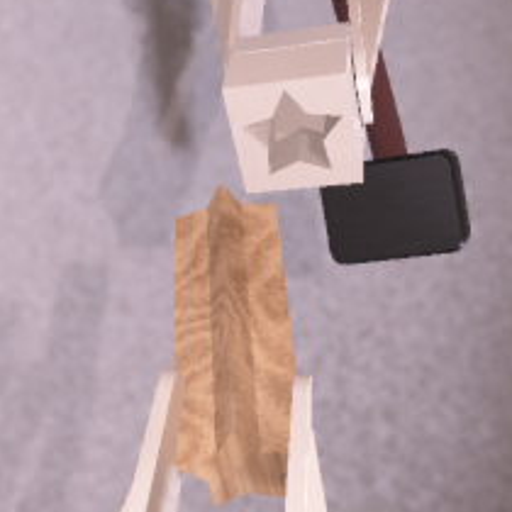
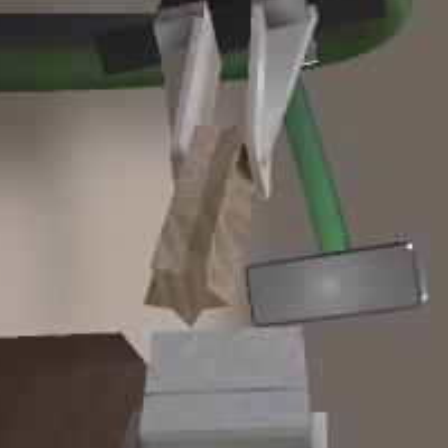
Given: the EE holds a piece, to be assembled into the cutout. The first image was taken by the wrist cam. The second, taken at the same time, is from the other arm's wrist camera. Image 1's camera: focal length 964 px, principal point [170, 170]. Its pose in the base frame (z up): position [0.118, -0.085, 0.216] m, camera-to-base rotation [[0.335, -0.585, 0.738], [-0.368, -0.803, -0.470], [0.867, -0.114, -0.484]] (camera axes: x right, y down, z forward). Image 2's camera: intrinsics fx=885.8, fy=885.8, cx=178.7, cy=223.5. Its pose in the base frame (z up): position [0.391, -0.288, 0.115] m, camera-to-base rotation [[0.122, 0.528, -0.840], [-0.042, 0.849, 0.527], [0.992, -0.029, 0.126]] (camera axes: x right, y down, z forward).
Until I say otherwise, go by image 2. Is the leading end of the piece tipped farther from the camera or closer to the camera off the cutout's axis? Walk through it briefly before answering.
Leading end at [184, 294]
50 mm back along its center line: [221, 155]
If it were straight, that would be at [194, 177]
The difference has a component of 24.6 px closer to the camera
At about 3.55 px/mm, that's 24.6 / 3.55 = 6.9 mm
Its tail end leans asin(6.9 / 50) = 8° that way, so its leading end points farther from the camera
Answer: Farther
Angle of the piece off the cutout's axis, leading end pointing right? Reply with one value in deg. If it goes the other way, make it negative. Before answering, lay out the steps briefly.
Leading end at [184, 294]
50 mm back along its center line: [221, 155]
If it were straight, that would be at [194, 177]
The difference has a component of 26.1 px right
At about 4.01 px/mm, that's 26.1 / 4.01 = 6.5 mm
Its tail end leans asin(6.5 / 50) = 7° that way, so its leading end points left
Answer: -7
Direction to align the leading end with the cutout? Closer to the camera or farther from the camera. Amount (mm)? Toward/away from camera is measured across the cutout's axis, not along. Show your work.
Image 2: leading end at [184, 294], cutout at [231, 388]
Image 1: leading end at [227, 223], cutout at [293, 136]
Let g be the gap along the axis, d the offset away from image 2's camera, and s the offset to the right in image 2
s ≈ -9.8 mm
In image 2 it looks 18.6 mm out along the axis: 0.67 g - 0.74 d - 0.03 s = 18.6
In image 1 it looks -9.7 mm across the axis (right is positive): -0.39 d + 0.92 s = -9.7
Solving: g = 29.3 mm, d = 1.8 mm
Answer: Closer, 1.8 mm
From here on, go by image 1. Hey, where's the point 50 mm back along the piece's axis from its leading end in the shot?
[242, 457]
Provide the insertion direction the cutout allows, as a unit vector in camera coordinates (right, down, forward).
[0.18, -0.56, 0.81]
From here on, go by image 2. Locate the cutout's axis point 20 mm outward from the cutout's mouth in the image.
[232, 317]
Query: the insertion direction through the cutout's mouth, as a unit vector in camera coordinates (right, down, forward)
[-0.06, 0.52, -0.85]
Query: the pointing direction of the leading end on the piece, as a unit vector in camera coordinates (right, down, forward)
[-0.19, 0.63, -0.76]
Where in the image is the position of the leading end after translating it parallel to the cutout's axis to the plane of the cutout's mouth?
[175, 393]
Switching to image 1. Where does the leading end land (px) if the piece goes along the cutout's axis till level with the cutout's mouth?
[245, 138]
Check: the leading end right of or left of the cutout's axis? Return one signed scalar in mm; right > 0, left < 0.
-9.6
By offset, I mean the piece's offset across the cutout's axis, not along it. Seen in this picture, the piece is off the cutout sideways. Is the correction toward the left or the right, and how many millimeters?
Toward the right, 9.6 mm
